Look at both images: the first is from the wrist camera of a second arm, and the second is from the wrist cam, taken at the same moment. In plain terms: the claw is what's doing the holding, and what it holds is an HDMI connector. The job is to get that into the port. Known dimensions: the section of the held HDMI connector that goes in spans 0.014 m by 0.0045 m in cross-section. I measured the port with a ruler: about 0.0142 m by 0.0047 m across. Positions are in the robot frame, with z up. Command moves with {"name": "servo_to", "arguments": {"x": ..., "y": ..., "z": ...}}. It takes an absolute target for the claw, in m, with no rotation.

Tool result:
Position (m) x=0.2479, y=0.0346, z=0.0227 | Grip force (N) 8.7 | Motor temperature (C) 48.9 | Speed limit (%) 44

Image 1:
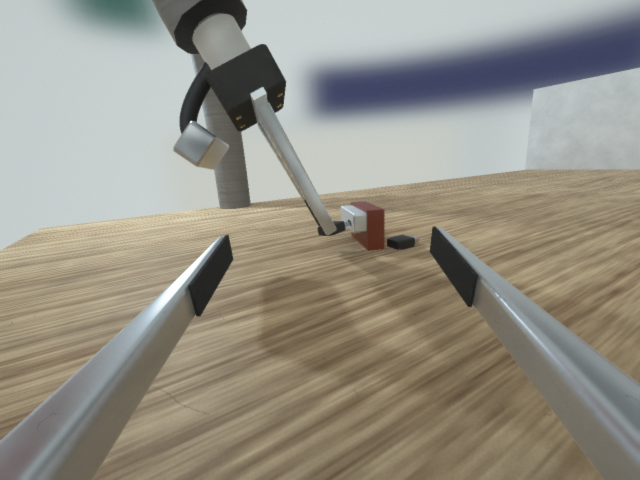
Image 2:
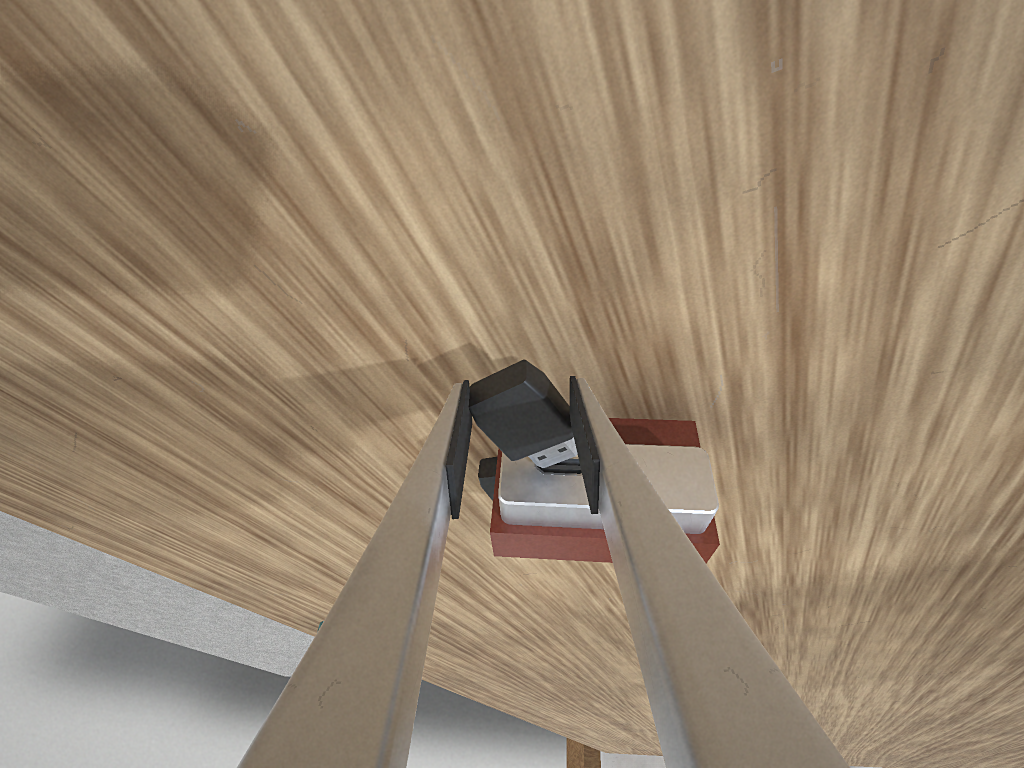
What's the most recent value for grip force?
8.7 N
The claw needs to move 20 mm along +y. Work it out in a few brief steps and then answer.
Now at x=0.2479, y=0.0346, z=0.0227
Move by x=0.0000, y=0.0200, z=0.0000
x: 0.2479 + 0.0000 = 0.2479
y: 0.0346 + 0.0200 = 0.0546
z: 0.0227 + 0.0000 = 0.0227
=> {"name": "servo_to", "arguments": {"x": 0.2479, "y": 0.0546, "z": 0.0227}}
